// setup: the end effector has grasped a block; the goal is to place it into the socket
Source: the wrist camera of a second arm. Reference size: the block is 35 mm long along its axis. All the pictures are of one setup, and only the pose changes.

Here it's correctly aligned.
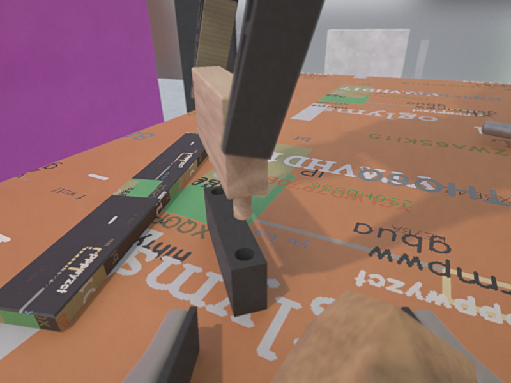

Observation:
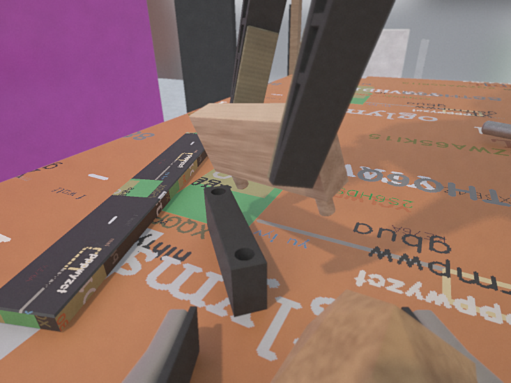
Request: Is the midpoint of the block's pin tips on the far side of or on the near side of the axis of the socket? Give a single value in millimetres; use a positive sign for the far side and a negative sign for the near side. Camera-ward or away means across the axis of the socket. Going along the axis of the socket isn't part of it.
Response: +4.7

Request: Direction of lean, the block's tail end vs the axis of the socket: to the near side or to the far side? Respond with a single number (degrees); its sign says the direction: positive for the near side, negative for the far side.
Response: +5

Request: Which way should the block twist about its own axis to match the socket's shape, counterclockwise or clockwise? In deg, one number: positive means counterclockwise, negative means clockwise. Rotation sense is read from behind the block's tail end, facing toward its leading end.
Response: -26
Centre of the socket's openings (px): [229, 217]
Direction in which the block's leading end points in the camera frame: [0.34, 0.79, 0.51]
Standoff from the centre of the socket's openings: 5.5 mm

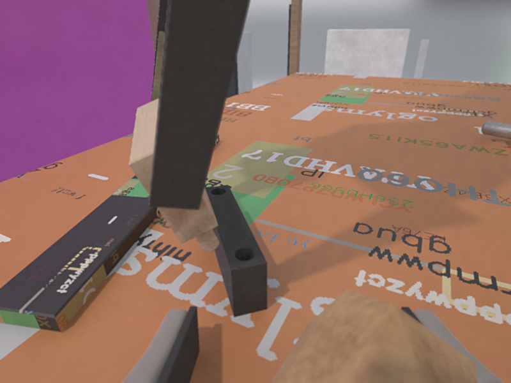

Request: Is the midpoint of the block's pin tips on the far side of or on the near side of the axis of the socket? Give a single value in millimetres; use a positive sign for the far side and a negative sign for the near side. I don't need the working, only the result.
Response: -1.1

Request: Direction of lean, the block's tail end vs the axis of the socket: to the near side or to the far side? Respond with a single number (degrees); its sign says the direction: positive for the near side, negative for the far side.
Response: +2

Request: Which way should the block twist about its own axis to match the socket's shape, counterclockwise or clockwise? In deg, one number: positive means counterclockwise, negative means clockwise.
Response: 0
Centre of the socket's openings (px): [229, 217]
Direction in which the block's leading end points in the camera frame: [0.35, 0.79, 0.51]
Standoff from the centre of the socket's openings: 4.7 mm

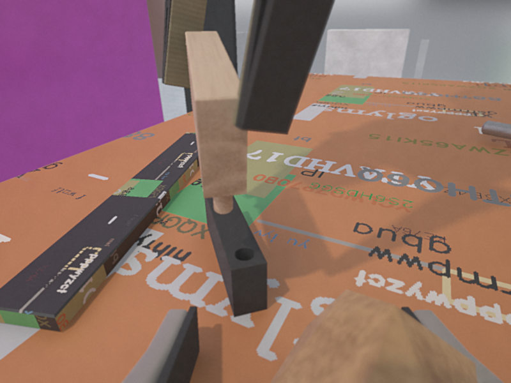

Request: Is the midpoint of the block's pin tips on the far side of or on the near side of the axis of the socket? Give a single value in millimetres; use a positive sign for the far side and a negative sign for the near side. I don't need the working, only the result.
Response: -0.5

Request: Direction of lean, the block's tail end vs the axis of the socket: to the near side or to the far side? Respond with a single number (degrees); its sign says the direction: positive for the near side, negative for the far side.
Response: +11

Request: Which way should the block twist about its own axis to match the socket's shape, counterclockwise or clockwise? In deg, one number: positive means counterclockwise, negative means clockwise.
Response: +5
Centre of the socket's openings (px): [229, 217]
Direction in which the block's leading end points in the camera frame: [-0.03, 0.79, 0.62]
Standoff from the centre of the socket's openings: 21.0 mm

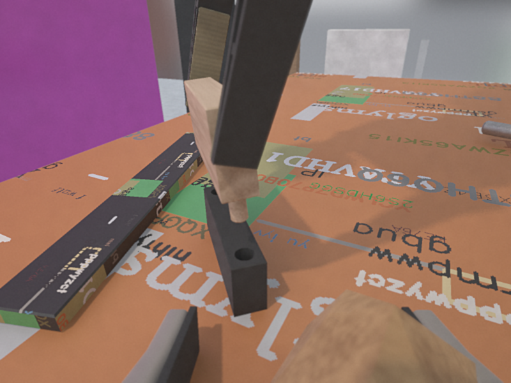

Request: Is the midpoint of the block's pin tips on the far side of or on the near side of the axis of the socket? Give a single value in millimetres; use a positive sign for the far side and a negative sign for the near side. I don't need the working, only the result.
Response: +3.0

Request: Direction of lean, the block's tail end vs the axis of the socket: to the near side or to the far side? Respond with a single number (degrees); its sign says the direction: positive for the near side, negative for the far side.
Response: -1

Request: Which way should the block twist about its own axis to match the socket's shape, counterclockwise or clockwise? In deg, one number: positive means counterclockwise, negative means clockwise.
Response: 0
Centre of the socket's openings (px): [229, 217]
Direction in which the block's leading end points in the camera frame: [0.10, 0.89, 0.45]
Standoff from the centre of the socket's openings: 10.2 mm

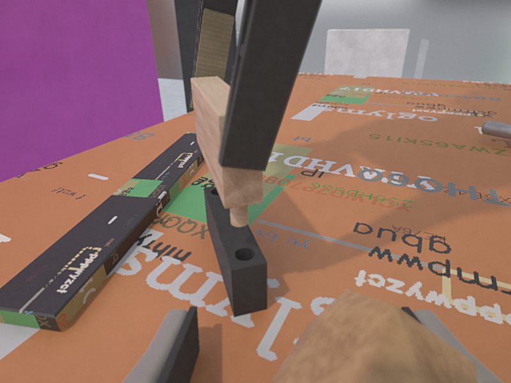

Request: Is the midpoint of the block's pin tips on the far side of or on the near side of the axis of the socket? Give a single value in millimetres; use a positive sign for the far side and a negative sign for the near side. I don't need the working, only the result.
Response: +3.0

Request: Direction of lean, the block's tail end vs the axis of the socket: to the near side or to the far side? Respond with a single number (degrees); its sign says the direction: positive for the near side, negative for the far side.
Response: 0

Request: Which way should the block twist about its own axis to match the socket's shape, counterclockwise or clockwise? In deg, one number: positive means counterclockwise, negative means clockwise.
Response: 0
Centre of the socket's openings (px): [229, 217]
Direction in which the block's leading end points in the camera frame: [0.01, 0.88, 0.47]
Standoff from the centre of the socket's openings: 9.6 mm
